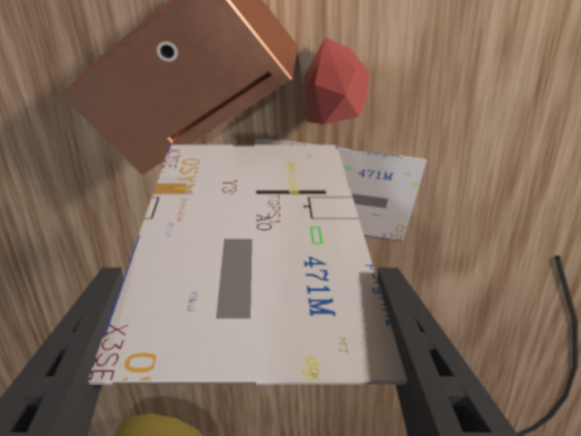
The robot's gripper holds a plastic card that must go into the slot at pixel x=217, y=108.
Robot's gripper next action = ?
Tilt the plastic card's tail end 5° left and 7° away from the camera, pivoting on its tip. Twist it 38° counterclockwise, as seen from its tail end. Shift the plastic card 17 mm left and 18 mm away from the camera. Then slide it straight in.
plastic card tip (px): (253, 145)
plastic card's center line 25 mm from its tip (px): (252, 187)
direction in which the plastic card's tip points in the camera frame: [0.00, -0.39, 0.92]
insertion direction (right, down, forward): [0.12, -0.47, 0.87]
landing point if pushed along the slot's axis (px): (268, 85)
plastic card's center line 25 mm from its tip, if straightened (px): (241, 194)
